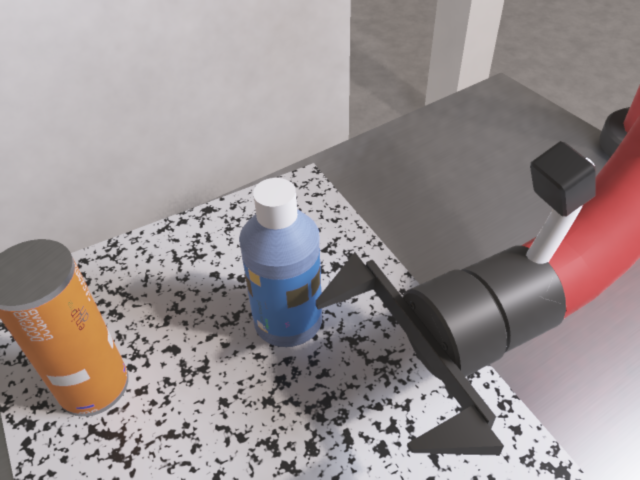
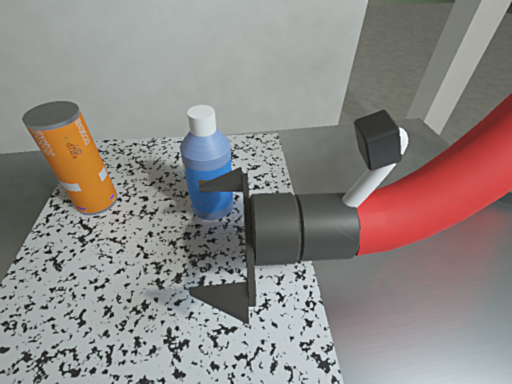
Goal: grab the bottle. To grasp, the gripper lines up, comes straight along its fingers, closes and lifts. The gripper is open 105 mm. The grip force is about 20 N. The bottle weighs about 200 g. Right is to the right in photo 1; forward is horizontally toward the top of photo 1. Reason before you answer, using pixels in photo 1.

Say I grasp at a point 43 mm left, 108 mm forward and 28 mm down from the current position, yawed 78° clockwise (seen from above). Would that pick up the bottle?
Open fingertips: (236, 301) and (345, 232)
Their height above the table: 64 mm
Way in: clear.
The fingers overlap it by 25 mm from their tips.
Width at the pads: 55 mm
Once gripped, the pads press on it about 5° from head-on.
Weight: about 200 g
Center of mass: (283, 272)
The pads can hold that.
Answer: Yes
